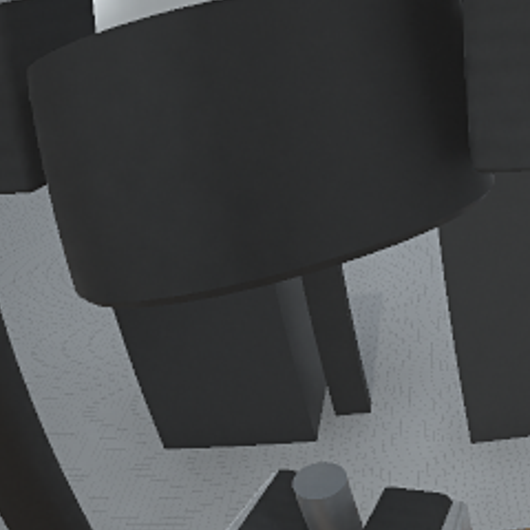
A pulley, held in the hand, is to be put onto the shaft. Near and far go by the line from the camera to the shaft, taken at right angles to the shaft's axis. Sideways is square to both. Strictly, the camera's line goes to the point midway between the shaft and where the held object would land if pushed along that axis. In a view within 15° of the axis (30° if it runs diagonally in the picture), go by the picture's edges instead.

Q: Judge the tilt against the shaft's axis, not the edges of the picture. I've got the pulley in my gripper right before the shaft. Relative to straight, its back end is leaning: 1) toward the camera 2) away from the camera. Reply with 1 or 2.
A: 2
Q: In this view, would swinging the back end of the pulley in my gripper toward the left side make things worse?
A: Yes
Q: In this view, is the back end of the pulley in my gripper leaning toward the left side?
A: Yes
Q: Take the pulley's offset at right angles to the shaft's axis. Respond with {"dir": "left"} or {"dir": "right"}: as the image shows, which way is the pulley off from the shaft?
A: {"dir": "right"}
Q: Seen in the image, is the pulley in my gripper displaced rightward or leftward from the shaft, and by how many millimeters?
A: Rightward, 3.2 mm
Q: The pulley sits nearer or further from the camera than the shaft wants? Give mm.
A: Further, 3.0 mm.
